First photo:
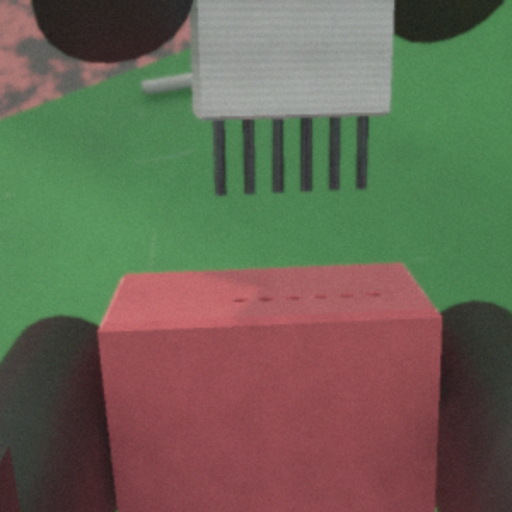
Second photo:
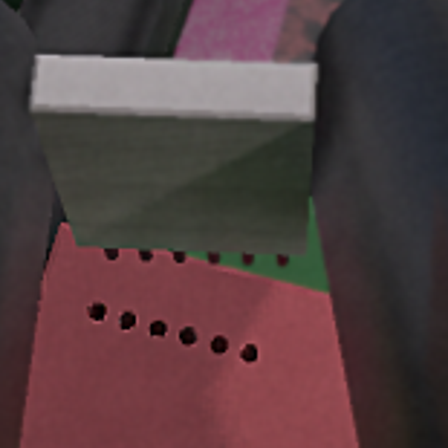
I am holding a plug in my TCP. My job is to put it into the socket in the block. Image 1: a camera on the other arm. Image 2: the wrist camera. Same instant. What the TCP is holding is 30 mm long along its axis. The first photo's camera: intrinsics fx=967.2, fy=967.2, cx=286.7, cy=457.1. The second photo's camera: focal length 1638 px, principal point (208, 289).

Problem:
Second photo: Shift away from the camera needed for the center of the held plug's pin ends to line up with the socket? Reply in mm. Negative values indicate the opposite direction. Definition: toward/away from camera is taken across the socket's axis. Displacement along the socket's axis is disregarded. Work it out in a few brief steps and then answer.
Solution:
The second photo: tip at (197, 257), socket at (172, 332)
The first photo: tip at (292, 191), socket at (306, 296)
Let g be the gap along the axis, d the offset away from the second photo's camera, and s the offset to the right in the second photo
s ≈ 2.4 mm
In the second photo it looks 5.3 mm out along the axis: 0.27 g + 0.96 d - 0.03 s = 5.3
In the first photo it looks 9.1 mm out along the axis: 0.97 g - 0.23 d - 0.11 s = 9.1
Solving: g = 10.3 mm, d = 2.7 mm
=> -2.7
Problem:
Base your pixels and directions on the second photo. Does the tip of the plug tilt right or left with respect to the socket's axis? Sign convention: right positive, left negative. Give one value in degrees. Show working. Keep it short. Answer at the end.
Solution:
Tip at (197, 257)
30 mm back along its center line: (173, 86)
If it were straight, that would be at (185, 91)
The difference has a component of 12.3 px left
At about 17.52 px/mm, that's 12.3 / 17.52 = 0.7 mm
Its rear end leans asin(0.7 / 30) = 1° that way, so its tip points right
=> +1
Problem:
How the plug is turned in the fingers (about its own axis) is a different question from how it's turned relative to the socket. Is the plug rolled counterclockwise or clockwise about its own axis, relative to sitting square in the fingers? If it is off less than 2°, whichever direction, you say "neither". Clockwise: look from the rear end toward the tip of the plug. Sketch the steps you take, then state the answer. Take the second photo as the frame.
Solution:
Across its tip, its midline runs from (107, 254) to (286, 261)
Square in the fingers, that would run from (107, 261) to (286, 254)
So it's rolled about 5° clockwise
=> Clockwise
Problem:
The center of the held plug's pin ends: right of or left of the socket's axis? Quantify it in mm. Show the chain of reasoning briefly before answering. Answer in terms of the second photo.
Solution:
Tip at (197, 257), socket at (172, 332)
Gap along the axis ≈ 10.3 mm
Pushed straight in, it lands at (199, 297)
Its miss has a component of 30.1 px right
Scale that way ≈ 12.46 px/mm
Offset = 30.1 / 12.46 = 2.4 mm
=> Right, 2.4 mm
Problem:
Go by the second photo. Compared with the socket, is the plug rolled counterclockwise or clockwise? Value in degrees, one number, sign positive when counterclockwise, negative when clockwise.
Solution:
+13
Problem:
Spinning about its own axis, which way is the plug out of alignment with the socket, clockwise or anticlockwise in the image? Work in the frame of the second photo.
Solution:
It's out anticlockwise.
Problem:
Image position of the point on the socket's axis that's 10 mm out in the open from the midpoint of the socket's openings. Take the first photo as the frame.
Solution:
(304, 188)
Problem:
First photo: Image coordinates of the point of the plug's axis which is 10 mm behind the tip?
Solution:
(292, 67)
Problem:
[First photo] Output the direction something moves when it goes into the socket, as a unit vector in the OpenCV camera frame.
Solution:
[0.03, 0.91, 0.40]
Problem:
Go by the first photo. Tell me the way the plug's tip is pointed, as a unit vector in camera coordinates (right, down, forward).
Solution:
[0.00, 0.91, 0.41]
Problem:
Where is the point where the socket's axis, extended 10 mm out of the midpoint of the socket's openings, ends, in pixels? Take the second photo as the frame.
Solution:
(168, 296)
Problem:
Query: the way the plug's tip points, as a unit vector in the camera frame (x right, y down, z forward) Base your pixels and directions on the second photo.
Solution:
[0.04, 0.31, 0.95]
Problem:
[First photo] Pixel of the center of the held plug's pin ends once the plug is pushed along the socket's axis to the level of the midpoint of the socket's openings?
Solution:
(295, 306)
